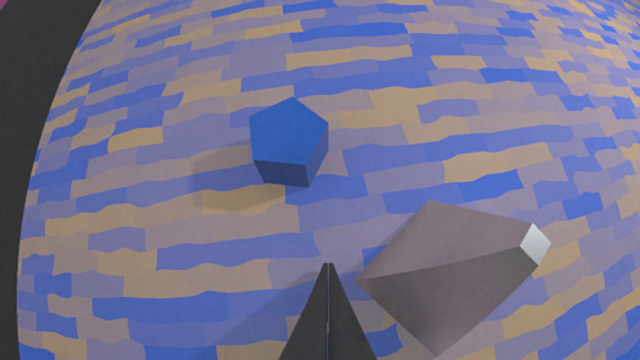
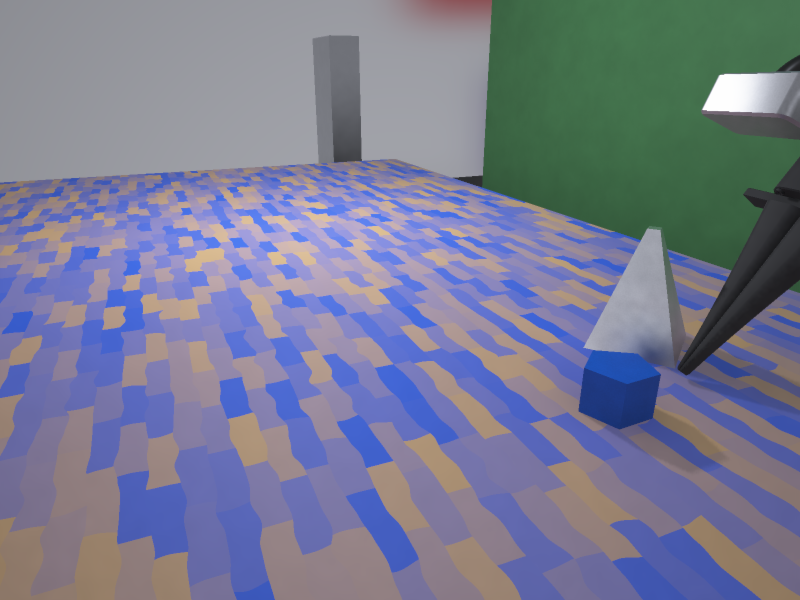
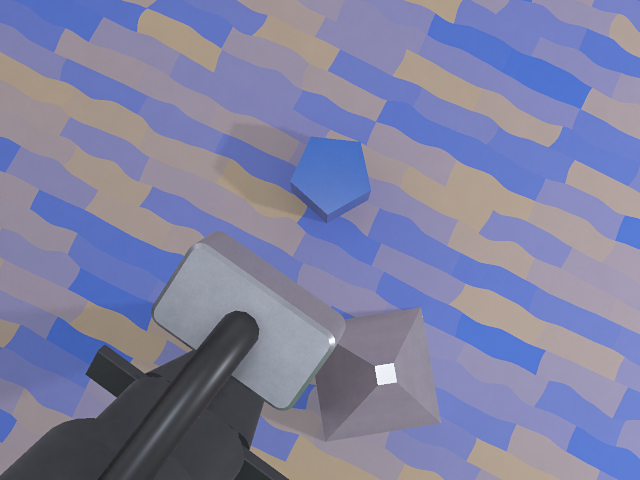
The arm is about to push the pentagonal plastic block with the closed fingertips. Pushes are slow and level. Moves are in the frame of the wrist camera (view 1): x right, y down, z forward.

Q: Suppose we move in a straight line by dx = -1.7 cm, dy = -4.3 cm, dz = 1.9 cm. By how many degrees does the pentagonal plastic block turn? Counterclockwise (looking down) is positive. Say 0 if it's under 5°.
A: 0

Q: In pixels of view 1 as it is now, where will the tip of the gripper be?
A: (294, 176)
